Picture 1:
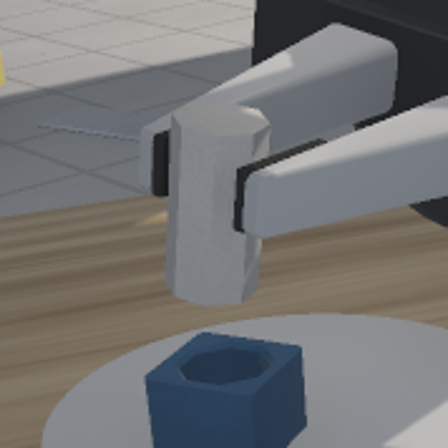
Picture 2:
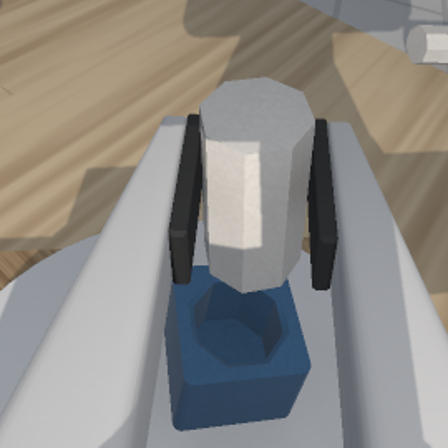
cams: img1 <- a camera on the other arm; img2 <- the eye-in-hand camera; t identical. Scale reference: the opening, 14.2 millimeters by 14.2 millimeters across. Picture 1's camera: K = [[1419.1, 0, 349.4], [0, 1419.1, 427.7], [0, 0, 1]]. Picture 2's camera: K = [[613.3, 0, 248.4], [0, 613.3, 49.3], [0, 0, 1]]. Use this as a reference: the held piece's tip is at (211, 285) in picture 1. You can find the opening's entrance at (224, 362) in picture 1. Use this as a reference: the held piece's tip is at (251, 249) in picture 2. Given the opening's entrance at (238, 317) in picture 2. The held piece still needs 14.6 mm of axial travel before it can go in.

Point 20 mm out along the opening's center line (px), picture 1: (213, 248)
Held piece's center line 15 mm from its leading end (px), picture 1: (216, 198)
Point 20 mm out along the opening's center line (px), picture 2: (263, 239)
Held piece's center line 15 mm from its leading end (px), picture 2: (254, 182)
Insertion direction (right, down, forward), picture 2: [-0.19, 0.81, 0.56]
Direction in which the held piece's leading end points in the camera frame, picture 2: [-0.02, 0.81, 0.59]
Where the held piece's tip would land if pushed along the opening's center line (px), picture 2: (235, 304)
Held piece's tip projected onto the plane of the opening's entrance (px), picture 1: (219, 367)
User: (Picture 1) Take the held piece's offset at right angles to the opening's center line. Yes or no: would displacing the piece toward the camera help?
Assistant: No
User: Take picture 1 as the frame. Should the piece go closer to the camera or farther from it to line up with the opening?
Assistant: Farther
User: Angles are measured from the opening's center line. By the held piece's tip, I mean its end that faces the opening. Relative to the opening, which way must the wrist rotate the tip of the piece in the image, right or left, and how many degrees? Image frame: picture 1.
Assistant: Right, 8 degrees
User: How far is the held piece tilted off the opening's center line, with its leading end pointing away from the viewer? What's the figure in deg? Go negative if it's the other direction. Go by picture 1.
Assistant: 6
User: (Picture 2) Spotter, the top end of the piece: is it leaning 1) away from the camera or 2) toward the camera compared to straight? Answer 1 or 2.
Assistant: 2
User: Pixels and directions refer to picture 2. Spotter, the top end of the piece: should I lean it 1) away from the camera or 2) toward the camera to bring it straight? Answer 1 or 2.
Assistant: 1
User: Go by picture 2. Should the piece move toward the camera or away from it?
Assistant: toward
